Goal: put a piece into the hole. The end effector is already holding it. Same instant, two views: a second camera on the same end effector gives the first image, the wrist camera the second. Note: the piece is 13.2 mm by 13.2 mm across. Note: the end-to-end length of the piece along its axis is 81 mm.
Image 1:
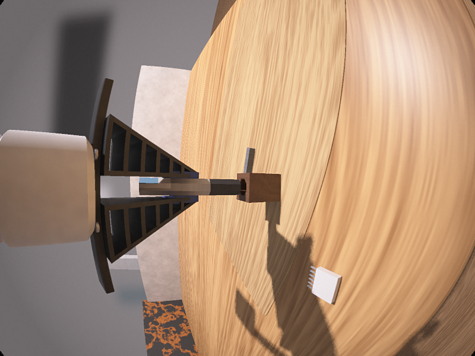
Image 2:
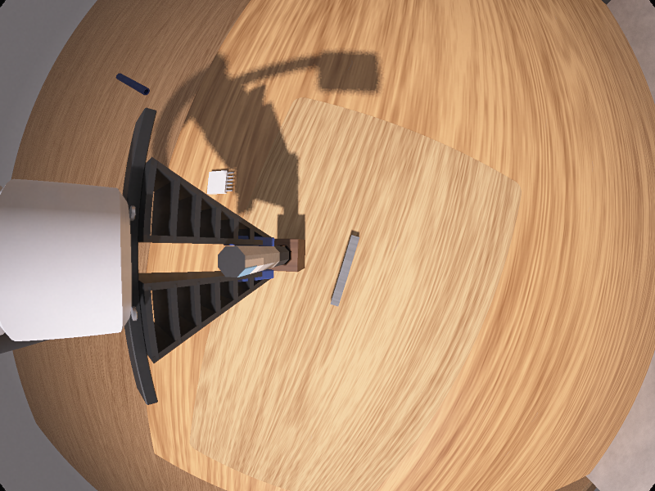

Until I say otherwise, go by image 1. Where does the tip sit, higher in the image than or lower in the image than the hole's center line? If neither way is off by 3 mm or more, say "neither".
neither
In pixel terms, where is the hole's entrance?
(242, 187)
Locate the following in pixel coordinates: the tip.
(237, 187)
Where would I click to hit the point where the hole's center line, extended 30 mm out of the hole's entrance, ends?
(209, 186)
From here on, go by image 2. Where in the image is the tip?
(280, 255)
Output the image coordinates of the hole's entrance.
(281, 254)
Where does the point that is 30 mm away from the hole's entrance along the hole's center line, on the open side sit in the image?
(269, 256)
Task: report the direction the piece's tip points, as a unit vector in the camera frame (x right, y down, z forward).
[0.08, 0.00, 1.00]
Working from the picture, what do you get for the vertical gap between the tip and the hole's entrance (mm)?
4.7
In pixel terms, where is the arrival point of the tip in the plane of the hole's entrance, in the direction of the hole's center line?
(281, 254)
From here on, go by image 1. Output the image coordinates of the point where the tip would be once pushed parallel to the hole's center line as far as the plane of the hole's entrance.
(242, 187)
